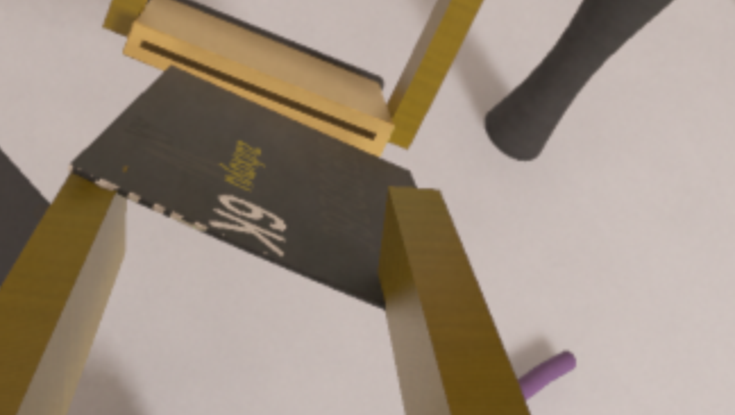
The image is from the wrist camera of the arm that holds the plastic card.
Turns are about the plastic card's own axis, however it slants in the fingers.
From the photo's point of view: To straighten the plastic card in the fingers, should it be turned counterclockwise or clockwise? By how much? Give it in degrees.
20° counterclockwise

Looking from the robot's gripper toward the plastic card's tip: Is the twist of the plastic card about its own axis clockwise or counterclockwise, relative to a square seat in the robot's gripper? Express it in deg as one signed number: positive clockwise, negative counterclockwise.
20

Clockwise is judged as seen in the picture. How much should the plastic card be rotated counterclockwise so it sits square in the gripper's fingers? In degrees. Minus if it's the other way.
20

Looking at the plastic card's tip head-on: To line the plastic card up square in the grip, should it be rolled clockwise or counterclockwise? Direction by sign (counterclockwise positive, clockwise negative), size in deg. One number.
-20
